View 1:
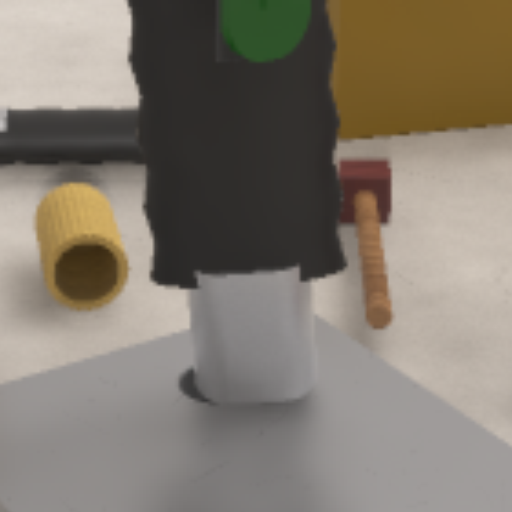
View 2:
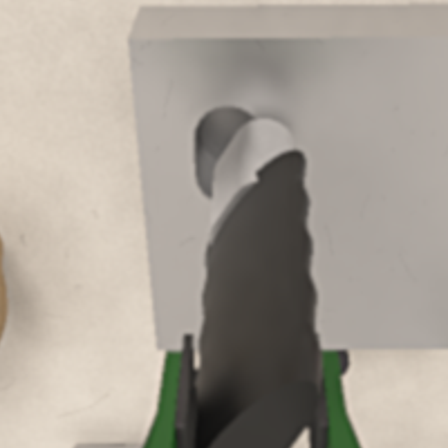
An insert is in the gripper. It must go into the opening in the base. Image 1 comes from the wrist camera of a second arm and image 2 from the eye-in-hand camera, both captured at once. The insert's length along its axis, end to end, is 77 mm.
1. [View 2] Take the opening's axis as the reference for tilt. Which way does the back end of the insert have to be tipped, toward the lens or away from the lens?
Toward the lens

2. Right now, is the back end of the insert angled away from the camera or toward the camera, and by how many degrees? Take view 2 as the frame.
Away from the camera, 5 degrees

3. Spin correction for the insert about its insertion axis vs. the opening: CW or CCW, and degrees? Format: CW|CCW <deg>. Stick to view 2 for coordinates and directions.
CCW 32

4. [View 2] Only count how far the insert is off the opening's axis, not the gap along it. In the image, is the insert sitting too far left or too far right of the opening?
Right

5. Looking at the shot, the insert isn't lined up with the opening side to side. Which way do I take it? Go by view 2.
Left

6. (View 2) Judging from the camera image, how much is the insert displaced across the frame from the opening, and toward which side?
5.0 mm toward the right

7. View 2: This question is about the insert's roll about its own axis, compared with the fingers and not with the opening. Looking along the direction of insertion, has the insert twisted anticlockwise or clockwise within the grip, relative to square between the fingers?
clockwise
